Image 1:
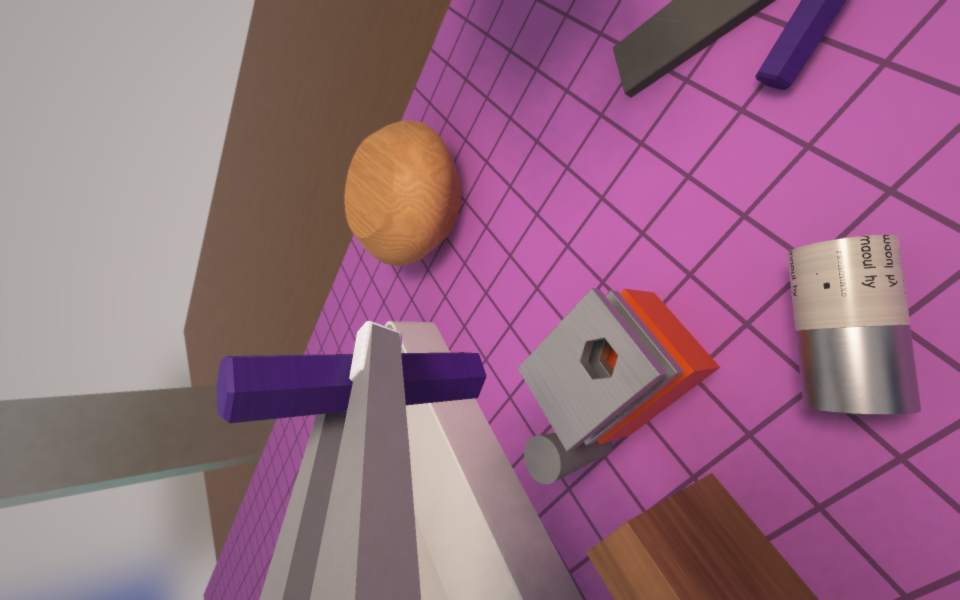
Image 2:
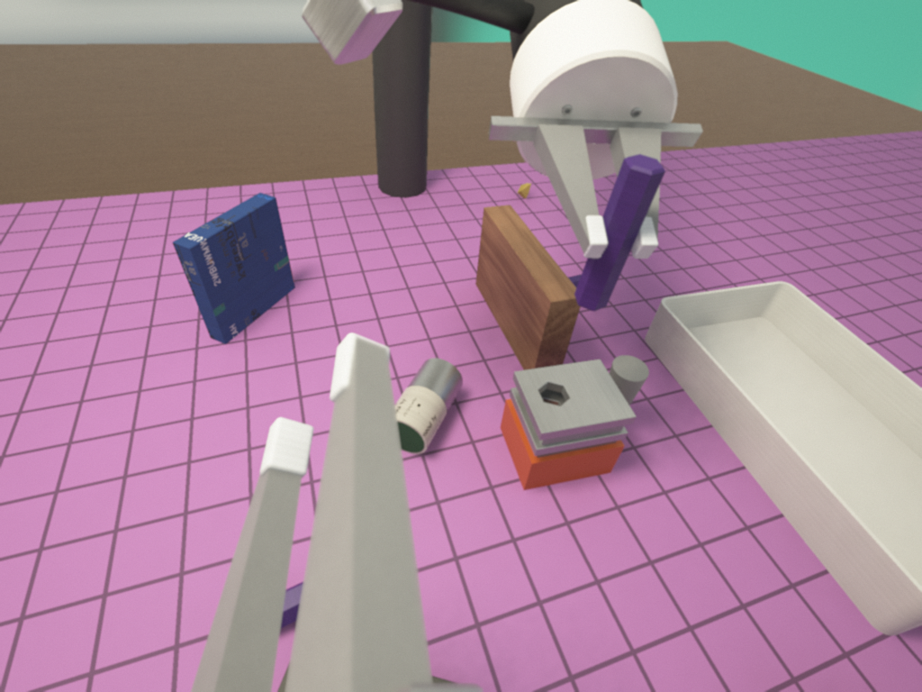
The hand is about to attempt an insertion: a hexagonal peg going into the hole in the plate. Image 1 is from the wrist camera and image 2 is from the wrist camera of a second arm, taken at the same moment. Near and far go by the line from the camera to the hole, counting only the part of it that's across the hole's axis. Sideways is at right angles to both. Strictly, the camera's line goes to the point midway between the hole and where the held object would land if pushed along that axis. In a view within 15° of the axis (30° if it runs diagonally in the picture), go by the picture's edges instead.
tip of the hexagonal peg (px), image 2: [589, 301]
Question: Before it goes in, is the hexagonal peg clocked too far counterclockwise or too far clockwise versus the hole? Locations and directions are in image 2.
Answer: clockwise
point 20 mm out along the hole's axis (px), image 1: [570, 360]
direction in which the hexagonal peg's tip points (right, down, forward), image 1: [0.77, 0.05, 0.64]
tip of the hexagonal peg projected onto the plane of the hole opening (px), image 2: [560, 392]
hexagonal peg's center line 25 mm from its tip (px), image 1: [407, 378]
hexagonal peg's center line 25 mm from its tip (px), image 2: [605, 261]
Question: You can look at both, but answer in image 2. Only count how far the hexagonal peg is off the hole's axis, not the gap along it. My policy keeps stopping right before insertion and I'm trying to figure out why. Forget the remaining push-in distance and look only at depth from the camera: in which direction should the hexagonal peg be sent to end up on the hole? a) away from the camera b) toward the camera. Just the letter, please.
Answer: b
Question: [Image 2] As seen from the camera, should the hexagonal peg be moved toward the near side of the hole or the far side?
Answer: near
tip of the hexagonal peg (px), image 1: [473, 374]
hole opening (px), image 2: [554, 393]
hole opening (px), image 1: [597, 358]
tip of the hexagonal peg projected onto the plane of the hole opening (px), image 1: [591, 364]
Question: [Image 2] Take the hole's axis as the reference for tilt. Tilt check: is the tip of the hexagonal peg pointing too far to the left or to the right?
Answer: left
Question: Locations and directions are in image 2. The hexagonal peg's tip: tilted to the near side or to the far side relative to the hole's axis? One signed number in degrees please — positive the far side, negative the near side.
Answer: 1
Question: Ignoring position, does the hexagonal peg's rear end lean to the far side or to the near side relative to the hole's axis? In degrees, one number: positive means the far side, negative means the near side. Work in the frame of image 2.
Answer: -1
